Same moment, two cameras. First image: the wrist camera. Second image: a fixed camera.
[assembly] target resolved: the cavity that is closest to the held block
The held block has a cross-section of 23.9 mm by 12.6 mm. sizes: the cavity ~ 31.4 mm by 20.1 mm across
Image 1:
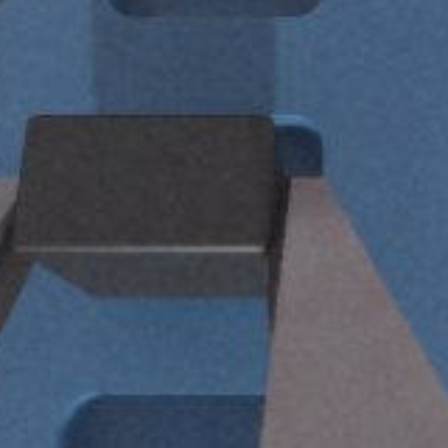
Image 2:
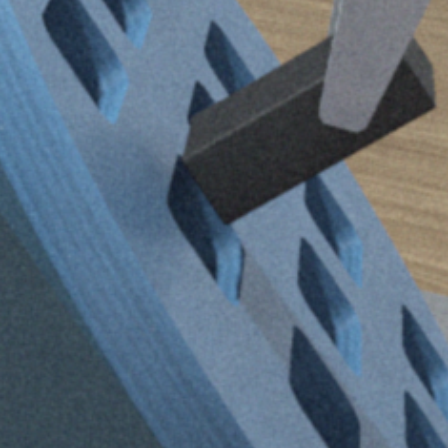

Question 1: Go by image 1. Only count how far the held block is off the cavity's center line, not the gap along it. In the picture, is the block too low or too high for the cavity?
It's too low in the picture.

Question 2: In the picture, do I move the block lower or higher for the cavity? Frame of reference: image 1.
Move it higher in the picture.

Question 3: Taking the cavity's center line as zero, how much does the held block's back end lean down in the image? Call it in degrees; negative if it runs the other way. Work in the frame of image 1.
0

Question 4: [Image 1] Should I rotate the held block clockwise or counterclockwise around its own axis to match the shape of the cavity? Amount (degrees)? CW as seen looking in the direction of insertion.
0°

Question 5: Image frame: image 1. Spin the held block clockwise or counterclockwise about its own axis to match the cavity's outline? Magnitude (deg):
0°

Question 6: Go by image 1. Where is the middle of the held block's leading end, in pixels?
(192, 244)

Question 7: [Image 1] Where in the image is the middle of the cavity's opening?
(203, 189)

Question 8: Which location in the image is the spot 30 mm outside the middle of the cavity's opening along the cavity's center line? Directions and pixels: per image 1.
(170, 128)

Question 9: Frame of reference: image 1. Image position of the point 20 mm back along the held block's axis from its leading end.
(169, 213)

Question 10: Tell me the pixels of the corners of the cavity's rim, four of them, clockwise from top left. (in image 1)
(92, 114), (323, 114), (321, 269), (75, 269)

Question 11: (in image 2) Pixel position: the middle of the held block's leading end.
(207, 171)

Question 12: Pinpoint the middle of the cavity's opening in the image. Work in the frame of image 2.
(207, 228)

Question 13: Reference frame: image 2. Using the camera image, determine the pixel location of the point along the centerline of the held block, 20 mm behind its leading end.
(321, 105)

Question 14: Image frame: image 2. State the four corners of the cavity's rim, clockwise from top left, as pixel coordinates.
(179, 147), (246, 247), (237, 314), (164, 206)

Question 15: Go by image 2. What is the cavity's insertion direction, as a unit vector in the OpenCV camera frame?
[-0.77, 0.49, 0.40]

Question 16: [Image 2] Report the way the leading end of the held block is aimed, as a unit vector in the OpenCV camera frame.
[-0.77, 0.49, 0.40]

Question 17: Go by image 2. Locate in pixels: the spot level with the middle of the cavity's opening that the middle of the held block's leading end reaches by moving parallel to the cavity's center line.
(179, 187)

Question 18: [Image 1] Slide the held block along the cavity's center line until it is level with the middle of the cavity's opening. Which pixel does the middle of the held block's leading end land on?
(197, 251)

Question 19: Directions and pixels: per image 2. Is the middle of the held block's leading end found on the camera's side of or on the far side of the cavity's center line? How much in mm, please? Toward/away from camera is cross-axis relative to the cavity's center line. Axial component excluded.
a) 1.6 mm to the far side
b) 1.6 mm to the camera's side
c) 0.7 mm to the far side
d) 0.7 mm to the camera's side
b

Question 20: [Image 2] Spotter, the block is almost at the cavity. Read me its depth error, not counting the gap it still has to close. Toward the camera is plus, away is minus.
+1.6 mm
